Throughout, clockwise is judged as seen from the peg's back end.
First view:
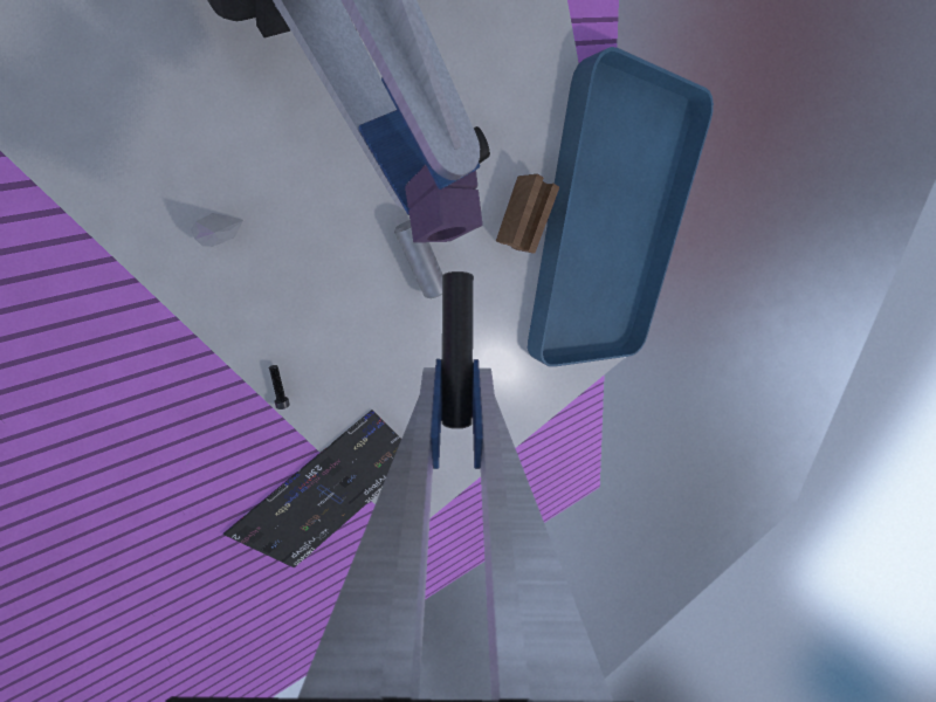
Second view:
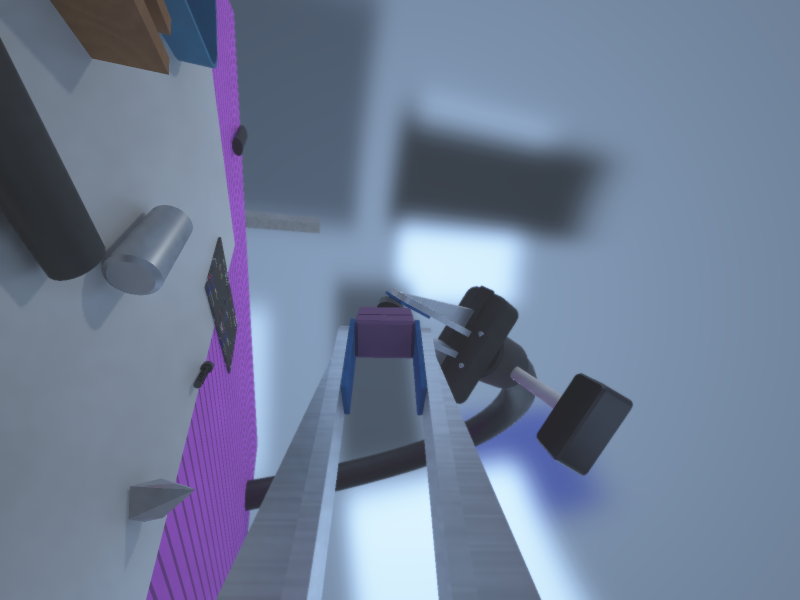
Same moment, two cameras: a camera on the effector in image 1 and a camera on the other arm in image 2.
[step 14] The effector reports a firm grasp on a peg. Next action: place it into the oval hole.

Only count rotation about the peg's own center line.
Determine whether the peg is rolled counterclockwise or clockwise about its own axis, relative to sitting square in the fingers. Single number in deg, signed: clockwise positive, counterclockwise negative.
0
